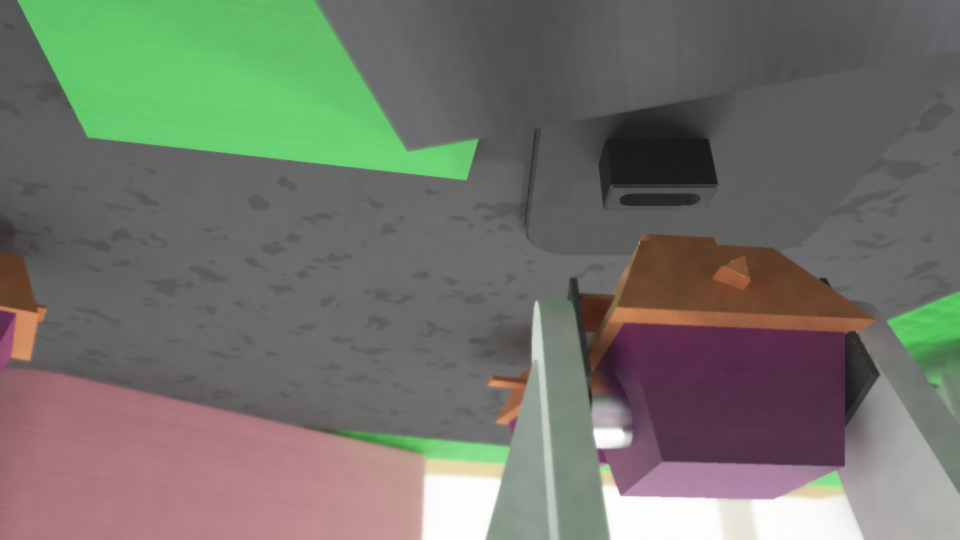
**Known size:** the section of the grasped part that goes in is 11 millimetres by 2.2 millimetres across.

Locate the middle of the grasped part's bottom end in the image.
(677, 240)
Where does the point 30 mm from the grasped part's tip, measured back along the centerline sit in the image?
(718, 457)
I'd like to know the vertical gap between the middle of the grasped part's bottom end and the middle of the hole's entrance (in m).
0.0083 m
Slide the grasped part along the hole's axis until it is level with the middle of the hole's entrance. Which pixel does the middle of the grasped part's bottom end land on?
(669, 190)
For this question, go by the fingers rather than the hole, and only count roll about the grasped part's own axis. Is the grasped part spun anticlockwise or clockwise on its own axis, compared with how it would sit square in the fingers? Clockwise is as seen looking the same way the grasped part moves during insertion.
clockwise
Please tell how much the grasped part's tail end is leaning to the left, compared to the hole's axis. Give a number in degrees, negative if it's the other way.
-1
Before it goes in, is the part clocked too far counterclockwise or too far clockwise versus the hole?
clockwise
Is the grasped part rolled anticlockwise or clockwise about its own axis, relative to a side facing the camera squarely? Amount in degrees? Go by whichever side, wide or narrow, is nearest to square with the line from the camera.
clockwise, 25°
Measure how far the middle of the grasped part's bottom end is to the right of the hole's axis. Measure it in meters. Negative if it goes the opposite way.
0.0016
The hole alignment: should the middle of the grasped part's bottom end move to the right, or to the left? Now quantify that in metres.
left, 0.0016 m
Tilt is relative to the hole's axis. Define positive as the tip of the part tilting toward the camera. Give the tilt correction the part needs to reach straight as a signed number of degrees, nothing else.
3
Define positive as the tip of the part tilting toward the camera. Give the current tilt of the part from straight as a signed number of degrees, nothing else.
-3
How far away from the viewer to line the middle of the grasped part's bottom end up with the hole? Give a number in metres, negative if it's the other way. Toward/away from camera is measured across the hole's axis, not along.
0.0020
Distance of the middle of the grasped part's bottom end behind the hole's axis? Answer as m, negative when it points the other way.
-0.0020
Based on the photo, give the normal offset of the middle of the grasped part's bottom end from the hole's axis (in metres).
0.0026 m
